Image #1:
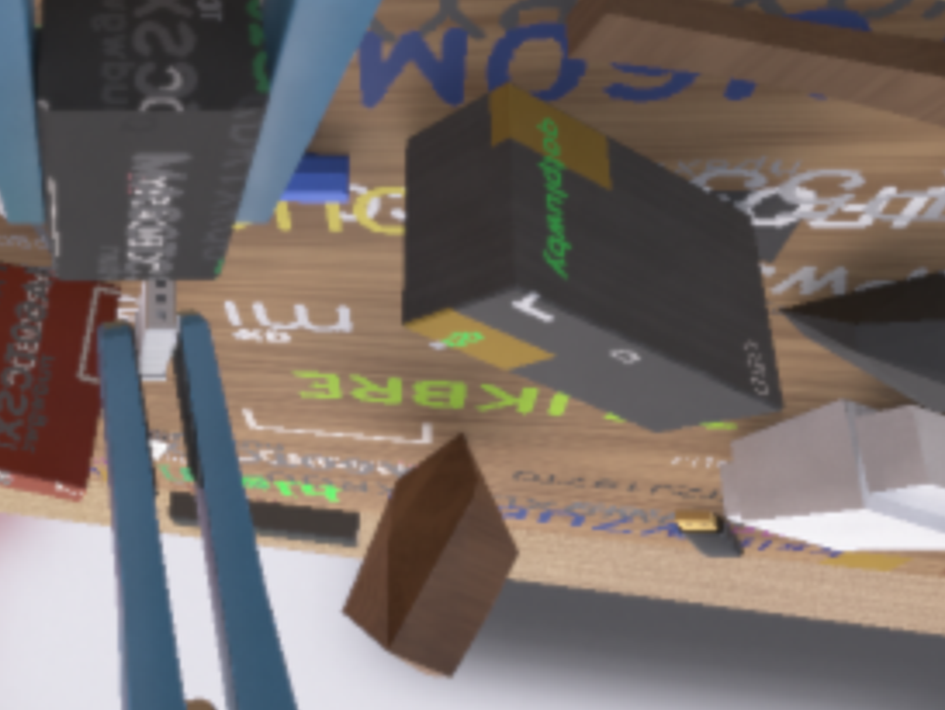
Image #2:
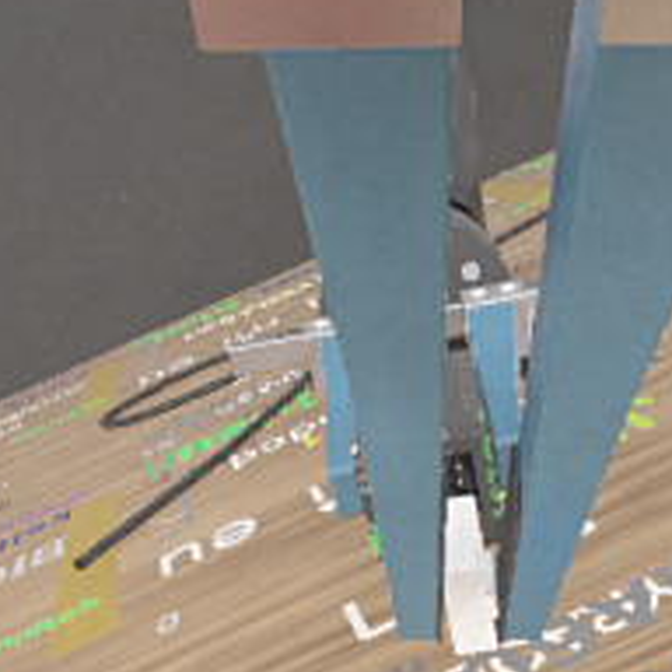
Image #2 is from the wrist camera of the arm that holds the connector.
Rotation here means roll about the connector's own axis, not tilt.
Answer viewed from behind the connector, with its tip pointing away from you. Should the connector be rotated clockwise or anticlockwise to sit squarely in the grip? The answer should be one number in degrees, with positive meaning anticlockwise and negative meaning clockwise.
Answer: -11.1
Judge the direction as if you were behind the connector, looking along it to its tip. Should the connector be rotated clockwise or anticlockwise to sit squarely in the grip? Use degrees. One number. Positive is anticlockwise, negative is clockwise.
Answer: -11.1
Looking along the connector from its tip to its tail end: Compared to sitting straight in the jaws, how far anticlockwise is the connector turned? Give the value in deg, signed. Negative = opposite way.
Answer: -11.1
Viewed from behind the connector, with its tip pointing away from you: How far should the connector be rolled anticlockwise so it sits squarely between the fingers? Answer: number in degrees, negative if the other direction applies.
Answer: -11.1
